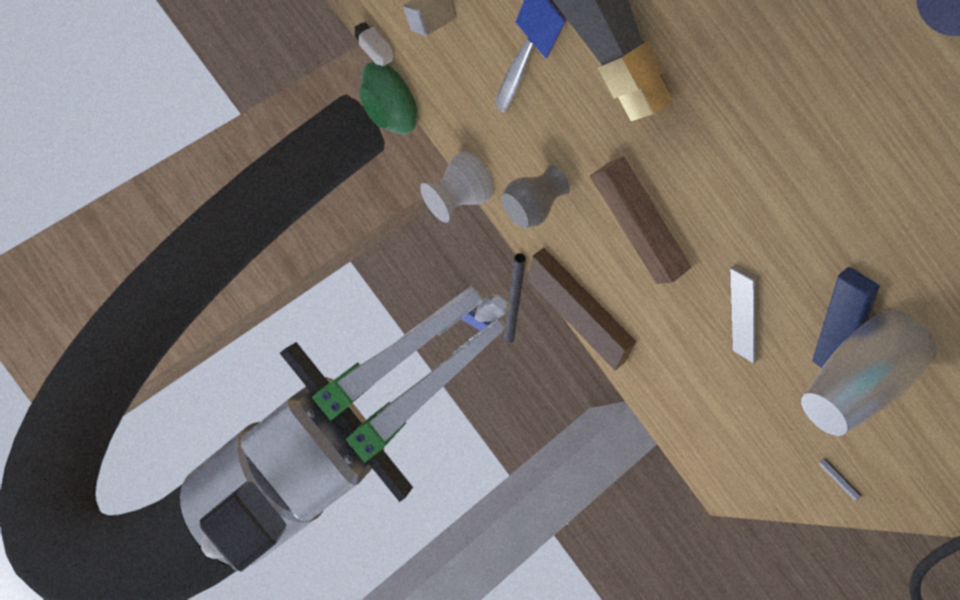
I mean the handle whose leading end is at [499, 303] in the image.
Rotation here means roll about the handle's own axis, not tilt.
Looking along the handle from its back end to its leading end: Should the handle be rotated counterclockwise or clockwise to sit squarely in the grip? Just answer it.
Counterclockwise
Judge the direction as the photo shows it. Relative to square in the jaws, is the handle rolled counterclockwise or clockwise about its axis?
Counterclockwise
